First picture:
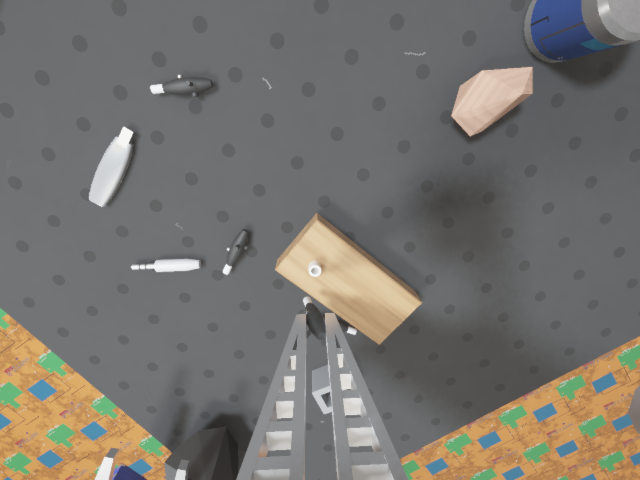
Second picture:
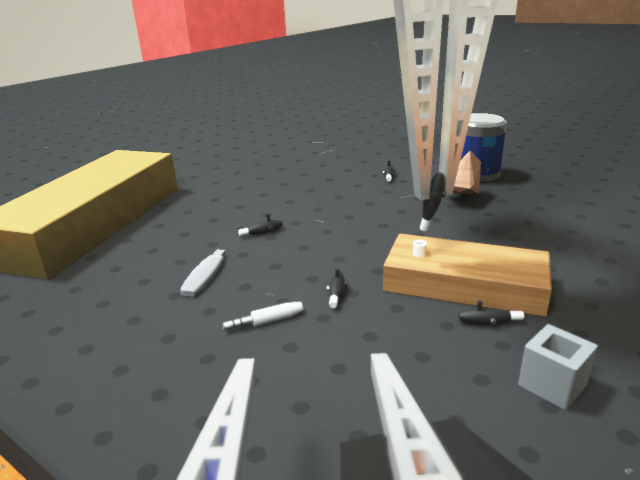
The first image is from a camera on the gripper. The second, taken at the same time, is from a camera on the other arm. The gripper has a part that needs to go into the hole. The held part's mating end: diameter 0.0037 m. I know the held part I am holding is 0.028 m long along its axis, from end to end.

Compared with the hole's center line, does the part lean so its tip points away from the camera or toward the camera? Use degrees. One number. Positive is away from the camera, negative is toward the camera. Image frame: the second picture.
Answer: -4

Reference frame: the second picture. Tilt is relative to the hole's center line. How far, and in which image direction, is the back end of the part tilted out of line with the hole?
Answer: 12° to the right

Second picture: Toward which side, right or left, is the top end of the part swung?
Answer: right

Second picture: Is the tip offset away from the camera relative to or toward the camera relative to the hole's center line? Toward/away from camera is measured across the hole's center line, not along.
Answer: toward

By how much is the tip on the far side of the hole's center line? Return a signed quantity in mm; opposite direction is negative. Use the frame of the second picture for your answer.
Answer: -10
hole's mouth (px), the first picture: [314, 270]
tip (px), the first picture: [306, 299]
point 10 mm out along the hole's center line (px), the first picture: [315, 279]
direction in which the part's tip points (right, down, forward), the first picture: [-0.24, -0.36, 0.90]
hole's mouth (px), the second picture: [420, 243]
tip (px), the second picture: [423, 229]
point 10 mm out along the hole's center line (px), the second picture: [421, 225]
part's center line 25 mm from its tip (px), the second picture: [438, 180]
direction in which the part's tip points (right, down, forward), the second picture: [-0.18, 0.88, 0.43]
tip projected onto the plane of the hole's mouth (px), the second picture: [422, 253]
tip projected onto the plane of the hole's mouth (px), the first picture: [306, 287]
